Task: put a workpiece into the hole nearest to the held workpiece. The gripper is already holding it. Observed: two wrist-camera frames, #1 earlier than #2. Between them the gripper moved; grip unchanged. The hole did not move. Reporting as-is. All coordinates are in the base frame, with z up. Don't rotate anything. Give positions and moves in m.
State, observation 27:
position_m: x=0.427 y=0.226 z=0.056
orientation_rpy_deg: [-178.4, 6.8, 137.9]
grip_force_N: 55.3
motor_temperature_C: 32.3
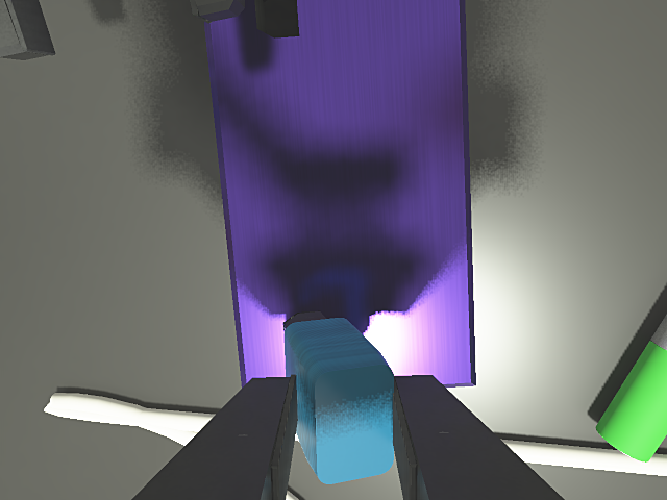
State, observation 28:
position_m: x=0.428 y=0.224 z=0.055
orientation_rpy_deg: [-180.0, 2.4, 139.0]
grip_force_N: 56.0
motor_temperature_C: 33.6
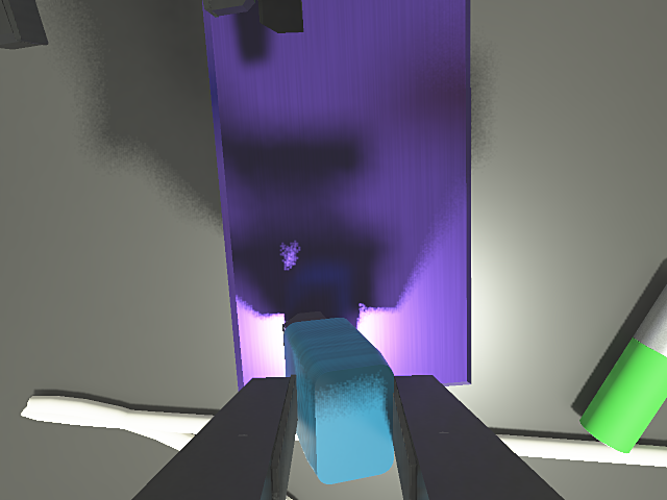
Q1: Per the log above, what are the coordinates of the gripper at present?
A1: x=0.428 y=0.224 z=0.055
